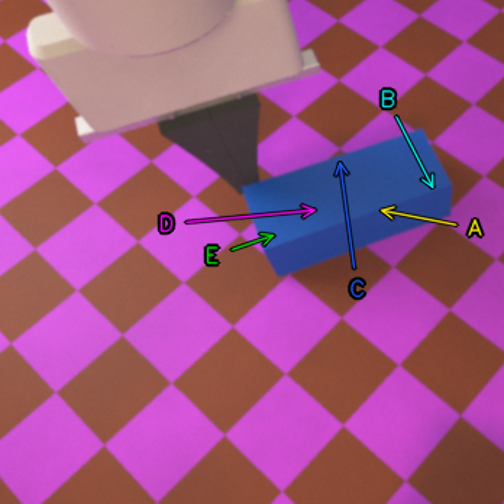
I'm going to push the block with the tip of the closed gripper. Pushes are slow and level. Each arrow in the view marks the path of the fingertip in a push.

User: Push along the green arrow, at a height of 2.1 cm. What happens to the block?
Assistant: It slides along with almost no turn.
